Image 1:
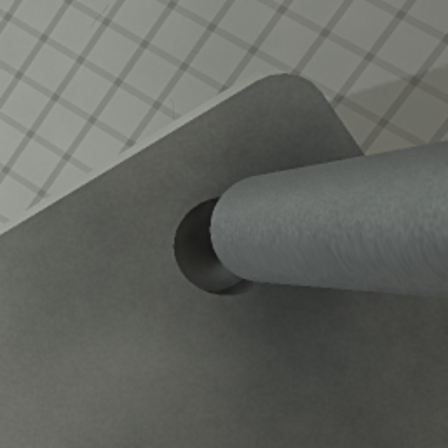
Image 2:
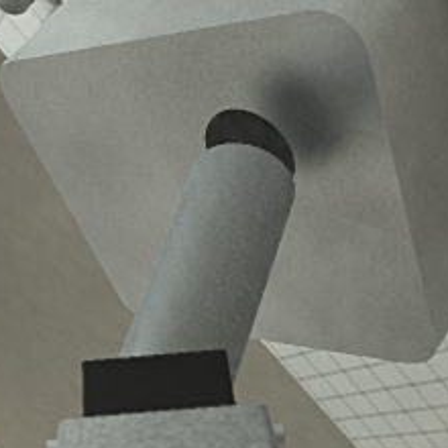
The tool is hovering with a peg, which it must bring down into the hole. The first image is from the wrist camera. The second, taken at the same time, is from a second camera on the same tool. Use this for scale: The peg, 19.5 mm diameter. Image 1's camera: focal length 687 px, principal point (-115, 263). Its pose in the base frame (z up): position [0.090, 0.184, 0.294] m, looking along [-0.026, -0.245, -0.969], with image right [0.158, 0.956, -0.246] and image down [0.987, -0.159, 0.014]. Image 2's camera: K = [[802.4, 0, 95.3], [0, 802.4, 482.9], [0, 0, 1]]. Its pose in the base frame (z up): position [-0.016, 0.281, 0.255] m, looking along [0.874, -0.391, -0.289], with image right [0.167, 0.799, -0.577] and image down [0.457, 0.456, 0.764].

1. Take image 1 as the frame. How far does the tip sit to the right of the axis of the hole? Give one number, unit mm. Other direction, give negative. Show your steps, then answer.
Tip at (262, 228), hole at (227, 245)
Gap along the axis ≈ 9.5 mm
Pushed straight in, it lands at (248, 230)
Its miss has a component of 21.6 px to the right
Scale that way ≈ 5.57 px/mm
Offset = 21.6 / 5.57 = 3.9 mm
So: 3.9
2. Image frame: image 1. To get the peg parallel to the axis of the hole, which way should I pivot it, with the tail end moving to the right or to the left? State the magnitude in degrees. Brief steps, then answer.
Tip at (262, 228)
30 mm back along its center line: (387, 222)
If it were straight, that would be at (324, 221)
The difference has a component of 67.0 px to the right
At about 8.15 px/mm, that's 67.0 / 8.15 = 8.2 mm
Its tail end leans asin(8.2 / 30) = 16° that way, so its tip points to the left
So: Left, 16°
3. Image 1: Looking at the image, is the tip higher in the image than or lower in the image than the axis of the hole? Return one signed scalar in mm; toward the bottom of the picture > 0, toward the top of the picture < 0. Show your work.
Tip at (262, 228), hole at (227, 245)
Gap along the axis ≈ 9.5 mm
Pushed straight in, it lands at (248, 230)
Its miss has a component of 15.3 px toward the top of the picture
Scale that way ≈ 5.09 px/mm
Offset = 15.3 / 5.09 = 3.0 mm
So: -3.0
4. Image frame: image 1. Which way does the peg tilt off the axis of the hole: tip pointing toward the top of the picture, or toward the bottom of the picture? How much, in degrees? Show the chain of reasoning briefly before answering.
Tip at (262, 228)
30 mm back along its center line: (387, 222)
If it were straight, that would be at (324, 221)
The difference has a component of 1.8 px toward the bottom of the picture
At about 7.17 px/mm, that's 1.8 / 7.17 = 0.3 mm
Its tail end leans asin(0.3 / 30) = 1° that way, so its tip points toward the top of the picture
So: Up, 1°
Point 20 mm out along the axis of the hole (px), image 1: (255, 244)
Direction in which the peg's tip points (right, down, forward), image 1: [-0.03, -0.02, 1.00]
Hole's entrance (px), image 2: (248, 155)
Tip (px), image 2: (242, 185)
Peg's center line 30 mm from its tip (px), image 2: (194, 318)
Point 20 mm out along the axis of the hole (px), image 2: (192, 225)
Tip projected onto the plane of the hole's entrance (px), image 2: (269, 152)
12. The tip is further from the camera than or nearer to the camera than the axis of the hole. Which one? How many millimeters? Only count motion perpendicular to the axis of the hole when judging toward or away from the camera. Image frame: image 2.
Nearer, 4.2 mm
